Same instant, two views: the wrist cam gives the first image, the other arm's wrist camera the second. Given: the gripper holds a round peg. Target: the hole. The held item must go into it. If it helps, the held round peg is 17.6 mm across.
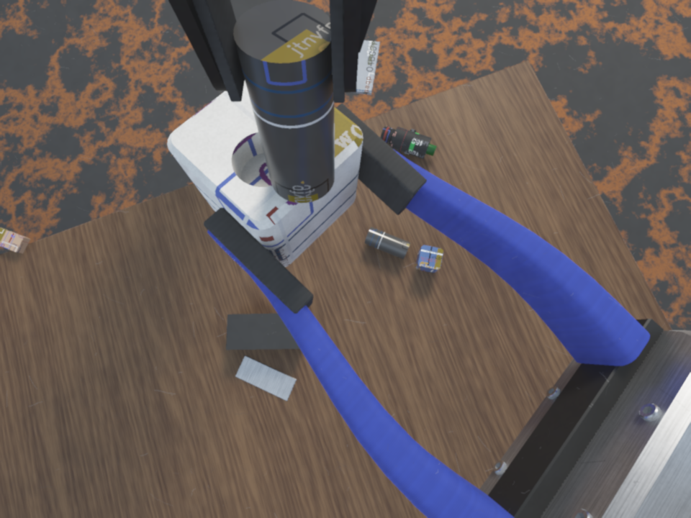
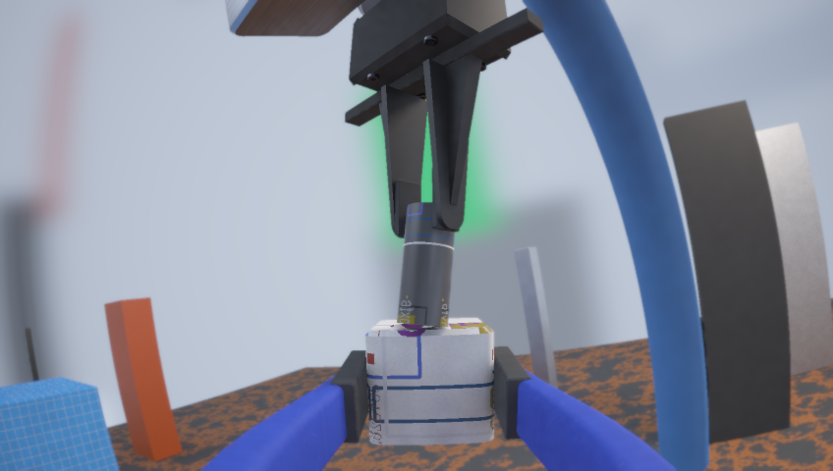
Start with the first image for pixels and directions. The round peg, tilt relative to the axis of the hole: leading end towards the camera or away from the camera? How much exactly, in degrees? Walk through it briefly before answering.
If it were straight, the round peg would be seen about 30° from end-on
It's seen about 39° from end-on
Its rear end leans 39 - 30 = 9° away from the camera, so its leading end points towards the camera
So: Towards, 9°
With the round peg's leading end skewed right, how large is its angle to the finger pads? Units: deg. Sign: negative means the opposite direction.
-1
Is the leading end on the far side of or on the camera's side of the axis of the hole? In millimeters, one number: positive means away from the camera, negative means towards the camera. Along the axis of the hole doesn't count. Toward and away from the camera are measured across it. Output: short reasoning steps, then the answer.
The first image: leading end at [302, 176], hole at [263, 158]
The second image: leading end at [422, 325], hole at [414, 325]
Let g be the gap along the axis, d the offset away from the first image's camera, and s the offset to the right in the first image
s ≈ 9.4 mm
In the first image it looks -7.3 mm out along the axis: 0.55 g + 0.83 d - 0.06 s = -7.3
In the second image it looks 0.1 mm out along the axis: 0.99 g + 0.09 d - 0.06 s = 0.1
Solving: g = 1.5 mm, d = -9.1 mm
So: -9.1
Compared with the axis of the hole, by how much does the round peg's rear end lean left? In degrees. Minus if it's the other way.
-2
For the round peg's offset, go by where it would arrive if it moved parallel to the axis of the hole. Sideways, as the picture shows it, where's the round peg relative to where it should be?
Too far right
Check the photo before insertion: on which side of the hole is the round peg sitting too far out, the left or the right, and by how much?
The right, 9.4 mm
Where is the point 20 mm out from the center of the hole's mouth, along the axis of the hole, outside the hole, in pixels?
[247, 111]
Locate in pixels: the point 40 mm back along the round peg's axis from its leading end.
[284, 33]
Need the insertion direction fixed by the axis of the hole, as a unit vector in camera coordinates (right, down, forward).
[-0.03, 0.29, 0.96]
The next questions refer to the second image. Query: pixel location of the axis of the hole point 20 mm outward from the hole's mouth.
[412, 271]
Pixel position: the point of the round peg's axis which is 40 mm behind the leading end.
[431, 211]
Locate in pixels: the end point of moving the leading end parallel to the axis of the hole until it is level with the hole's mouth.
[422, 329]
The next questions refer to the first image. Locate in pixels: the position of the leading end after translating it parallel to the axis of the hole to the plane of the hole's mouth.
[303, 179]
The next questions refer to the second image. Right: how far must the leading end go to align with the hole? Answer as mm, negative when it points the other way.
-2.9
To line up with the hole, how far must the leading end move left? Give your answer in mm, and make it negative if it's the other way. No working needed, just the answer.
2.9
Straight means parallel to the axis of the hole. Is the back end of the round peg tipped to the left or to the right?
right
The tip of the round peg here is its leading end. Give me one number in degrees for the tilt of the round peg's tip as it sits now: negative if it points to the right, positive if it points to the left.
+6°
